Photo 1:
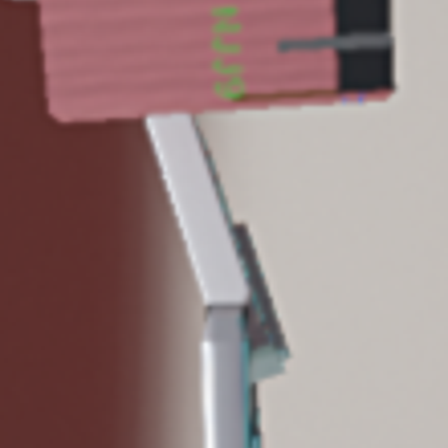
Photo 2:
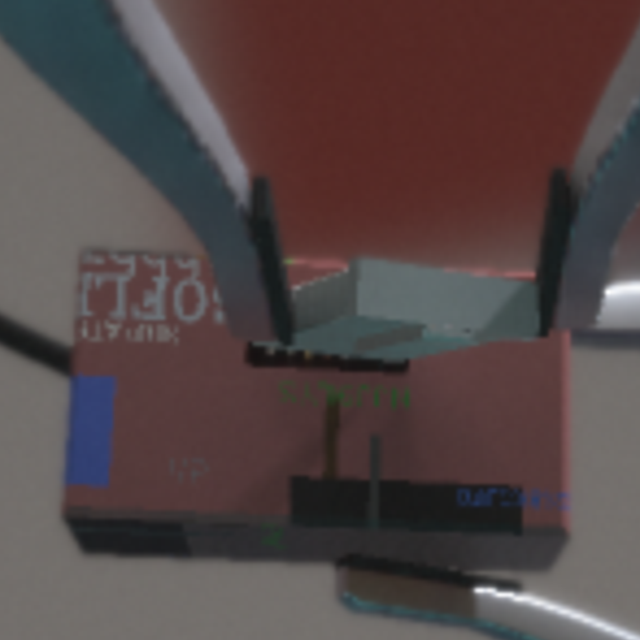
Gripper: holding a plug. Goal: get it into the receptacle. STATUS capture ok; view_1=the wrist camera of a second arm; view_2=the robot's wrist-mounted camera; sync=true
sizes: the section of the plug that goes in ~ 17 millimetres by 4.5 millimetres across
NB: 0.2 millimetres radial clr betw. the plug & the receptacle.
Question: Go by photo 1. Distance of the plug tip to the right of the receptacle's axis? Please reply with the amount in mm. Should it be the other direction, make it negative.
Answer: 0.1
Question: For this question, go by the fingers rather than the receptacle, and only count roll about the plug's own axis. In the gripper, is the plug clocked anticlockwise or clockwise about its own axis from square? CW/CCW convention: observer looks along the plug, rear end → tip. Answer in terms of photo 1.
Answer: clockwise
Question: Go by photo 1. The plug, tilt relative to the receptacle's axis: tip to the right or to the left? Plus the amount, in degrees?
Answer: 13° left
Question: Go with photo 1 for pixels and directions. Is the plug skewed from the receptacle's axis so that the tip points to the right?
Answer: no
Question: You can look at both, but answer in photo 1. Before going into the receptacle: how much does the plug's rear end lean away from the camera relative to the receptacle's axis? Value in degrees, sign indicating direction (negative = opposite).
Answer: -26
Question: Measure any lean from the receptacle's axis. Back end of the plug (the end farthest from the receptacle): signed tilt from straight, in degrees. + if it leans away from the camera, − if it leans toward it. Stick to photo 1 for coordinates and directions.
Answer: -26°
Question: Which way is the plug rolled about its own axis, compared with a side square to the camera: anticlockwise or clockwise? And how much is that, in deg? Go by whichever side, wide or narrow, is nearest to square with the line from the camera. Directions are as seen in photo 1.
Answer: 3° anticlockwise
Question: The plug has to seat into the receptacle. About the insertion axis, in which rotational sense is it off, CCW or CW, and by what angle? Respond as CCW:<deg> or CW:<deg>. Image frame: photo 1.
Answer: CCW:3
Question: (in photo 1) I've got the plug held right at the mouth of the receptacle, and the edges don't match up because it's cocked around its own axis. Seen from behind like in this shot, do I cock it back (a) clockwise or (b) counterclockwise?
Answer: a
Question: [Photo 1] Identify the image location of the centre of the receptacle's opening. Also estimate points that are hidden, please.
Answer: (176, 94)
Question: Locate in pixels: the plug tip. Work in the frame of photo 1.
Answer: (179, 135)
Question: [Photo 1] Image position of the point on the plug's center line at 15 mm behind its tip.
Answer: (223, 266)
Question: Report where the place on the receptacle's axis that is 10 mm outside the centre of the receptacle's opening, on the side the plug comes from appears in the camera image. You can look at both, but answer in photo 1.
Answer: (183, 188)
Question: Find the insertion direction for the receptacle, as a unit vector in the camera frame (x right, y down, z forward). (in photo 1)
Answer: [-0.06, -0.98, -0.18]
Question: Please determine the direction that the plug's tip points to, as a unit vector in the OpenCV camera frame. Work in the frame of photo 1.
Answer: [-0.31, -0.92, 0.24]
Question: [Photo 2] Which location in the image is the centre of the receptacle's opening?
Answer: (327, 348)
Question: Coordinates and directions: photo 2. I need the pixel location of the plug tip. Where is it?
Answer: (327, 332)
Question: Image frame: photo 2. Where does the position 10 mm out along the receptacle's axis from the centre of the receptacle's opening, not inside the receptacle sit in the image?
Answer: (328, 308)
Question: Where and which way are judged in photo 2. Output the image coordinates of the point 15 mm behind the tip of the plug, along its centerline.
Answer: (394, 314)
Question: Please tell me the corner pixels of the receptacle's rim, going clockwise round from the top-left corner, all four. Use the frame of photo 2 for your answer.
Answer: (245, 322), (409, 331), (408, 374), (243, 366)
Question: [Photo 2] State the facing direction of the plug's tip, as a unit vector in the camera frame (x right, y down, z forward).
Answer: [-0.50, -0.08, 0.86]
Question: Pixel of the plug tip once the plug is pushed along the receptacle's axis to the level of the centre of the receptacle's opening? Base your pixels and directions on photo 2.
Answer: (327, 349)
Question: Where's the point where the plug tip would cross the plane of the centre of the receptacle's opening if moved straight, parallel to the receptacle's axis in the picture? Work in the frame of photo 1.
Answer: (177, 94)
